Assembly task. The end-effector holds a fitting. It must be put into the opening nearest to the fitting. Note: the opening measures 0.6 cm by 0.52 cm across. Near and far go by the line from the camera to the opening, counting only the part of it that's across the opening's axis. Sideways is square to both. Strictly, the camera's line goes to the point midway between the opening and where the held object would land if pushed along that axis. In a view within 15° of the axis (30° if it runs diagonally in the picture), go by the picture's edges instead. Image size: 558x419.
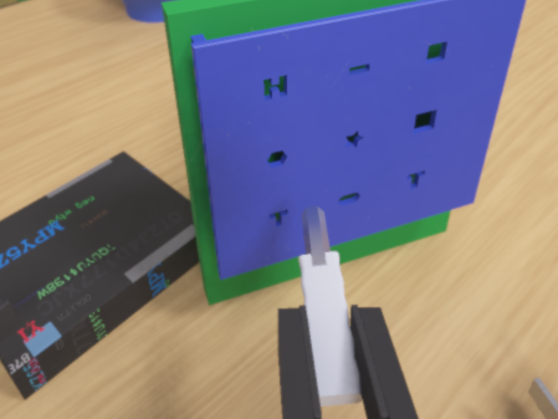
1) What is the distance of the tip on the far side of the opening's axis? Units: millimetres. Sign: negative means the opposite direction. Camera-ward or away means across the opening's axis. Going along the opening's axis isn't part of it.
-2
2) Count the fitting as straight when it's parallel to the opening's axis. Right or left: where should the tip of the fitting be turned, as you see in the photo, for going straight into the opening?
left
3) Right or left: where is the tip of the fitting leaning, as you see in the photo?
right
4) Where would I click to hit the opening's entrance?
(277, 159)
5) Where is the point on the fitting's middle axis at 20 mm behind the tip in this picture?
(323, 289)
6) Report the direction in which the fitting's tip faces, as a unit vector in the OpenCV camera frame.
[0.00, -0.58, 0.82]
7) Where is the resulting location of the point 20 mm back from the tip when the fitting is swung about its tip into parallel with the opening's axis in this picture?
(353, 282)
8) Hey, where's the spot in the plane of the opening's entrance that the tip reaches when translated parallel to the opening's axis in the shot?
(276, 151)
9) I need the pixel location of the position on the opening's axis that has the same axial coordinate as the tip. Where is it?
(313, 220)
